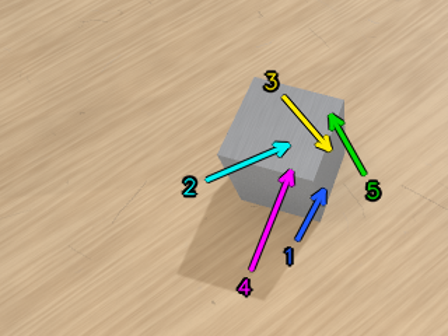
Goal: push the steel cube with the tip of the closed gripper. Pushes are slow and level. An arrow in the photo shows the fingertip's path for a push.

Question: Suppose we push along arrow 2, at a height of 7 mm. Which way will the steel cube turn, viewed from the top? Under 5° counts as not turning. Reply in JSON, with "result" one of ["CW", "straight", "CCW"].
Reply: {"result": "CW"}
